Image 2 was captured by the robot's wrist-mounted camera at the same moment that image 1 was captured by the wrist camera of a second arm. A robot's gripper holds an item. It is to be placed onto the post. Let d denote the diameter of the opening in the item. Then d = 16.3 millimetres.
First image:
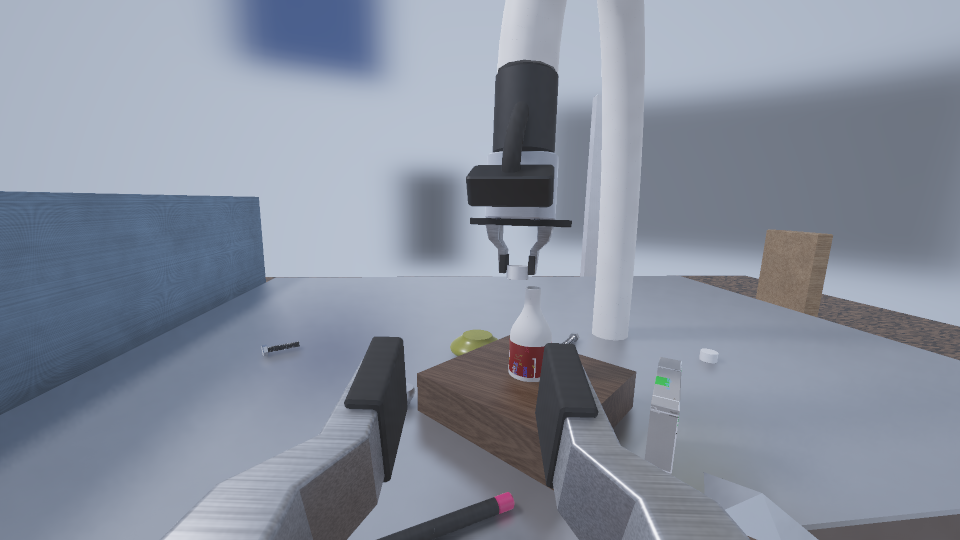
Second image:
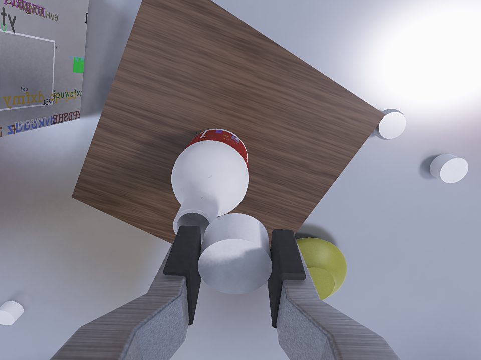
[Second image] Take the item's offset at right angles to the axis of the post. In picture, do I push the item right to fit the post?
No

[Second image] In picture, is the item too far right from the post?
Yes

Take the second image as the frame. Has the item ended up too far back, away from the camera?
No

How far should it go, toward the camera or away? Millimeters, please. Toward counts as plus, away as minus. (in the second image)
-3.5 mm

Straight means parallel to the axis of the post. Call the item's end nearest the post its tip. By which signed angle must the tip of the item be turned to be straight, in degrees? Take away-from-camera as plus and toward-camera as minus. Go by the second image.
+5°
